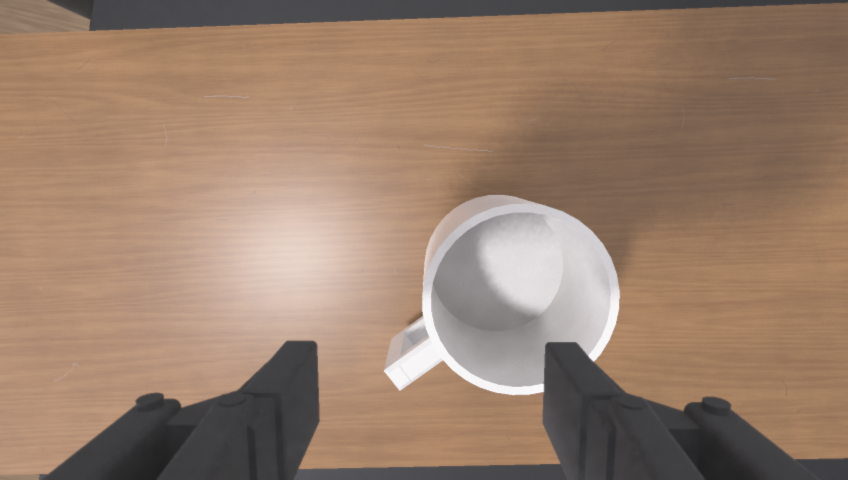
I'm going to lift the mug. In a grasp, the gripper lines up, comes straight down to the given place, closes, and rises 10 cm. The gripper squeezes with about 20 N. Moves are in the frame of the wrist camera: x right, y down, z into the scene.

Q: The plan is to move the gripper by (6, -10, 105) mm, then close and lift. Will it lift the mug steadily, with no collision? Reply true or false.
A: true

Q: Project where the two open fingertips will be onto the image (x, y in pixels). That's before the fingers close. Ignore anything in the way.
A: (379, 297) and (501, 297)

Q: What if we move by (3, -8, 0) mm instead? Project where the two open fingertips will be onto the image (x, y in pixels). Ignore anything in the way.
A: (329, 351) and (553, 353)
